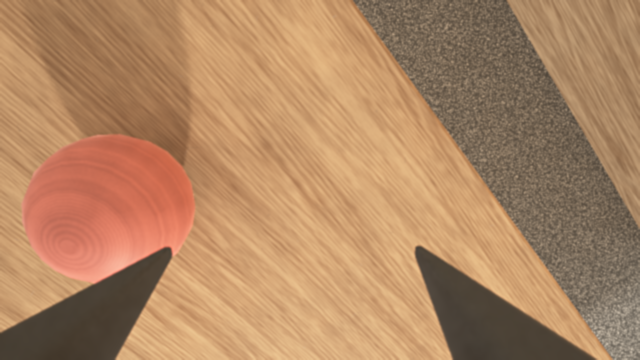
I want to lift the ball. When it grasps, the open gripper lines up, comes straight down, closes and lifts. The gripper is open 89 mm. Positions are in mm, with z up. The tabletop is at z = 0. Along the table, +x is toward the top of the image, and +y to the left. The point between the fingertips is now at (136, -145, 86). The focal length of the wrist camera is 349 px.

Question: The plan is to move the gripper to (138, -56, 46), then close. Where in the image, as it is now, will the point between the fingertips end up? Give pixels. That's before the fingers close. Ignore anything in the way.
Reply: (110, 200)

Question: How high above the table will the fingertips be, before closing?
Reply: 46 mm

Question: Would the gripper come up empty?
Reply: No.

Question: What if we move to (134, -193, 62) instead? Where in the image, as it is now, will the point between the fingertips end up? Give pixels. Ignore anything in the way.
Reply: (408, 223)

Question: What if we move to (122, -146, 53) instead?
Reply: (300, 237)

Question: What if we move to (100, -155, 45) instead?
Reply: (320, 266)

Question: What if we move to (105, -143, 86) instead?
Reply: (289, 317)

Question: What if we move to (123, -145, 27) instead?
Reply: (301, 211)

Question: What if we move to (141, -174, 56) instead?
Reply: (362, 203)

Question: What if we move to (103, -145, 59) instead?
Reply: (299, 279)

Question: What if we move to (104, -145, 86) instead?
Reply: (295, 319)
